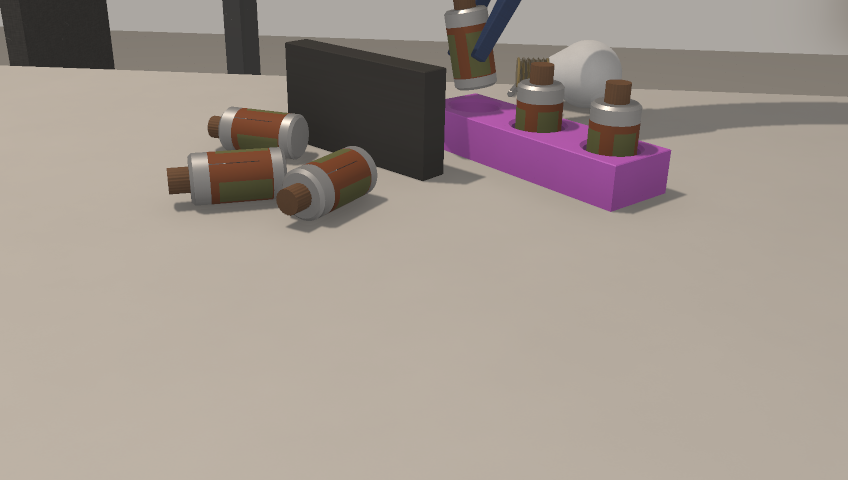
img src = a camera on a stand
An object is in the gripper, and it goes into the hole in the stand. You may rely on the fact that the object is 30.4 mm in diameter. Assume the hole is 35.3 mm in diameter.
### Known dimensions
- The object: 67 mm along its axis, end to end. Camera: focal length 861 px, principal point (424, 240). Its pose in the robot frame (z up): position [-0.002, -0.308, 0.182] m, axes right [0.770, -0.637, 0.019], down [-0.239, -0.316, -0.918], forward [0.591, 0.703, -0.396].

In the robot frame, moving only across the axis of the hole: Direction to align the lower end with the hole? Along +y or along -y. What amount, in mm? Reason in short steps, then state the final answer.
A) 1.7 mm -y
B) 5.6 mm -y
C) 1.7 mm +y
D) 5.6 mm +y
Move right ≈ -0.3 mm, along [0.73, -0.69, 0.00]
Move farther from the camera ≈ -7.9 mm, along [0.69, 0.73, 0.00]
y: -0.3 × -0.69 + -7.9 × 0.73 = -5.6 mm
=> B
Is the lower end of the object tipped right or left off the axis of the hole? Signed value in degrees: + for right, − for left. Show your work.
Lower end at (476, 86)
50 mm back along its center line: (466, 15)
If it were straight, that would be at (479, 14)
The difference has a component of 13.2 px left
At about 1.44 px/mm, that's 13.2 / 1.44 = 9.2 mm
Its upper end leans asin(9.2 / 50) = 11° that way, so its lower end points right
=> 11
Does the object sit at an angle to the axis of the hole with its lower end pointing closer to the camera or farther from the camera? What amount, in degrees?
Closer, 4 degrees
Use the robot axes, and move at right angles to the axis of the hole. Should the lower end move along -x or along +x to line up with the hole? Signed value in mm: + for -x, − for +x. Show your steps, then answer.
Move right ≈ -0.3 mm, along [0.73, -0.69, 0.00]
Move farther from the camera ≈ -7.9 mm, along [0.69, 0.73, 0.00]
x: -0.3 × 0.73 + -7.9 × 0.69 = -5.7 mm
=> 5.7
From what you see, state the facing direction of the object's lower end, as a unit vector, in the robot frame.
[0.08, -0.18, -0.98]
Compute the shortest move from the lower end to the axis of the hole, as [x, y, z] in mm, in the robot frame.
[-5.6, -5.5, 0.0]
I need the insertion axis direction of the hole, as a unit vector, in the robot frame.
[0.00, 0.00, -1.00]
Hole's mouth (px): (475, 105)
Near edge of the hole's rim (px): (474, 111)
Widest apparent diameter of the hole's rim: 49 px
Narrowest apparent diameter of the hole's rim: 12 px
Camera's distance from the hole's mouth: 62.1 cm
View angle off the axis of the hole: 76 degrees
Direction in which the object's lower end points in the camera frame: [0.16, 0.94, 0.31]
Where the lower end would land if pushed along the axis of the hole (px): (475, 102)
